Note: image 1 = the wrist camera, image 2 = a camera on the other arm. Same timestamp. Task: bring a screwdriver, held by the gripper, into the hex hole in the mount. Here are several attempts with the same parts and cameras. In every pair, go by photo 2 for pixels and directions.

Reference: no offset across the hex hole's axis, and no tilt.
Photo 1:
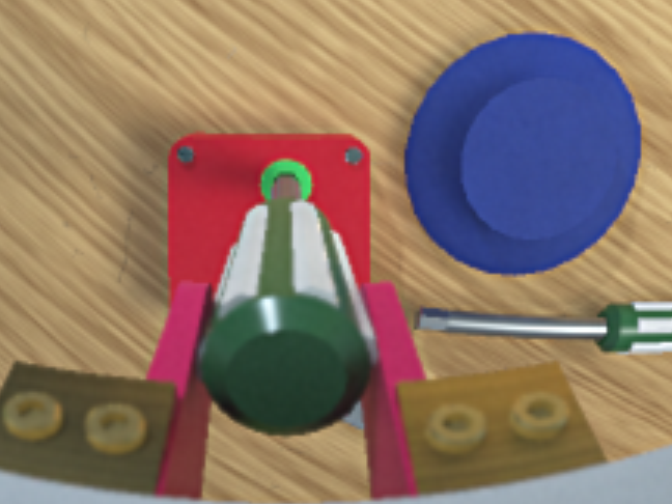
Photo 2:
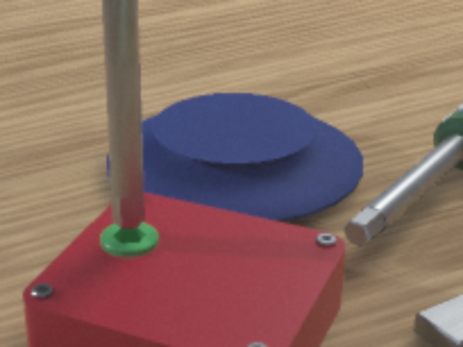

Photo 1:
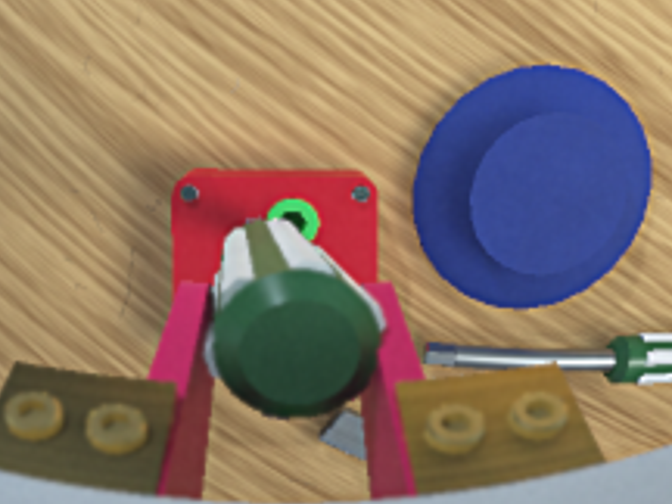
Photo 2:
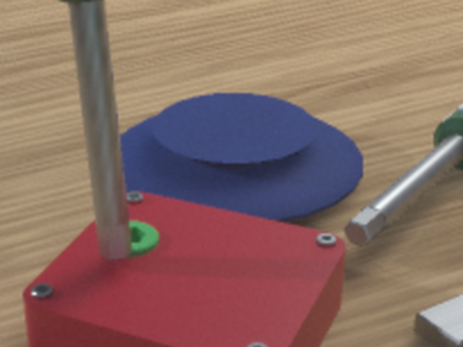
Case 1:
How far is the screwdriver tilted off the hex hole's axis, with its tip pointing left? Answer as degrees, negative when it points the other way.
-4
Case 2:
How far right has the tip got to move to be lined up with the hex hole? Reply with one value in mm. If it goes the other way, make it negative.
4
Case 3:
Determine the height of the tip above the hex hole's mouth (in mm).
1 mm
